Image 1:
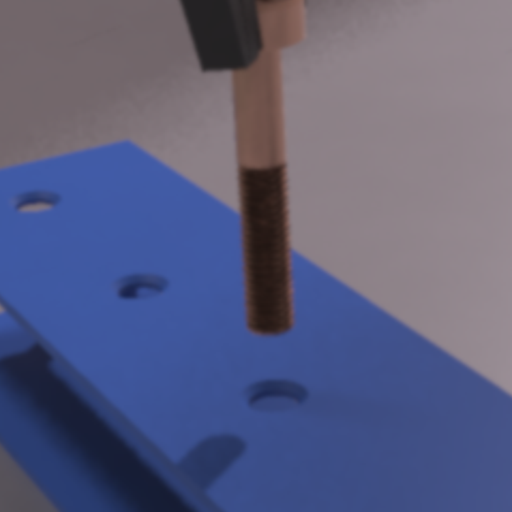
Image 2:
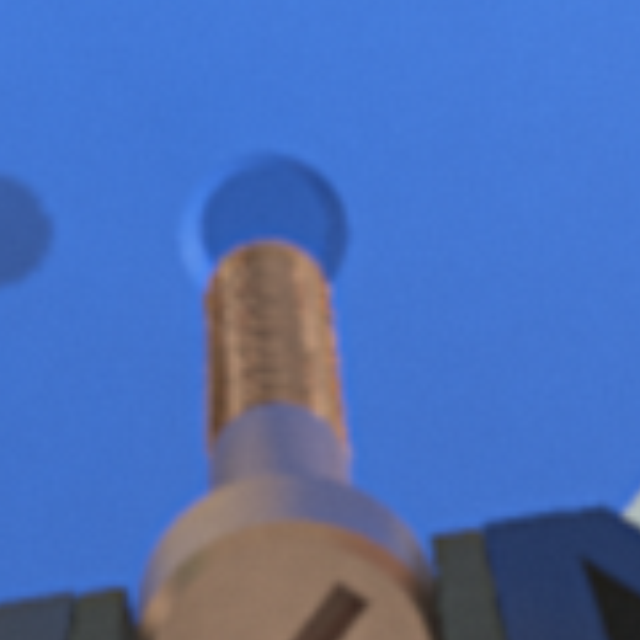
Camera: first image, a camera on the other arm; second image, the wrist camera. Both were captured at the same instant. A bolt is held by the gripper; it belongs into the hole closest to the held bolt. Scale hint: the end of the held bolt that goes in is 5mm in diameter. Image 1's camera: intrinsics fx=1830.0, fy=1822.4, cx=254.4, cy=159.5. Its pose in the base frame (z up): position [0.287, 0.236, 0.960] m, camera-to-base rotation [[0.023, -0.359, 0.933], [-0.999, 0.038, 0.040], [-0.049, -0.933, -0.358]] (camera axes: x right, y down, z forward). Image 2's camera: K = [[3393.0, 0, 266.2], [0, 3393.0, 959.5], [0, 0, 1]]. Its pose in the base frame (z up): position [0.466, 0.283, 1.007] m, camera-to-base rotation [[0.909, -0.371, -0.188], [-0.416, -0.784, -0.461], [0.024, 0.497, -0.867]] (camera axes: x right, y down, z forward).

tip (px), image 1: (270, 326)
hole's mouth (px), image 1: (273, 395)
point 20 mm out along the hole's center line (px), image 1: (264, 213)
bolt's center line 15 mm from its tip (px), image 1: (262, 186)
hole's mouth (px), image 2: (264, 235)
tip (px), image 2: (267, 299)
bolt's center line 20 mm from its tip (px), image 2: (279, 492)
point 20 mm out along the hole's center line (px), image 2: (276, 409)
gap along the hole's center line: 7.9 mm
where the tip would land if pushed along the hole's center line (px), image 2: (262, 236)
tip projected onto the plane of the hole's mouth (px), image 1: (273, 395)
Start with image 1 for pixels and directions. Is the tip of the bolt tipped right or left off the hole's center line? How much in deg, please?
0°
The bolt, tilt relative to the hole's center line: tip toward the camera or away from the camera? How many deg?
0°
